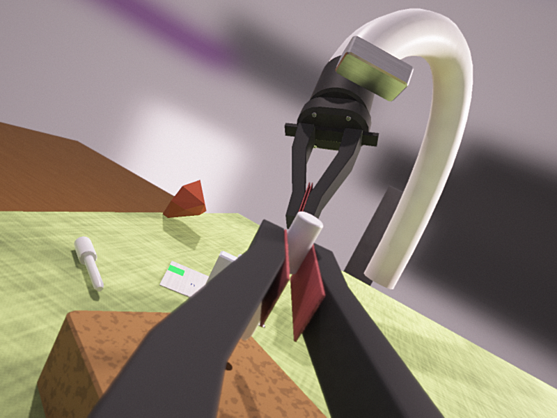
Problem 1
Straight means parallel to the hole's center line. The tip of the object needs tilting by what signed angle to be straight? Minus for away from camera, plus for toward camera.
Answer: +9°
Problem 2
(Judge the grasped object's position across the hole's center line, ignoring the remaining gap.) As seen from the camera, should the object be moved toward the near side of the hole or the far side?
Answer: near
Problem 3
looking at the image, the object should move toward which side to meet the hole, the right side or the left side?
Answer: the left side
